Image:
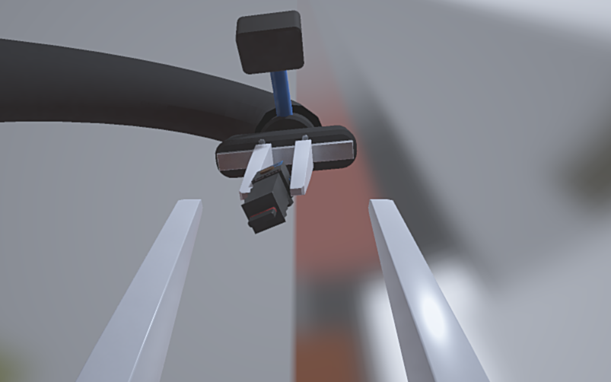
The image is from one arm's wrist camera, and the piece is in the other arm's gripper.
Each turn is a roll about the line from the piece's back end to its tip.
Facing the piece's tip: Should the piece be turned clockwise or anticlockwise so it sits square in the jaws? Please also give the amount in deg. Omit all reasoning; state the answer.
18.2 degrees clockwise
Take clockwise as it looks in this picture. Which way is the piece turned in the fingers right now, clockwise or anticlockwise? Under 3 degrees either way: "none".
Anticlockwise
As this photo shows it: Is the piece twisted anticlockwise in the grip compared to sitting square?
Yes
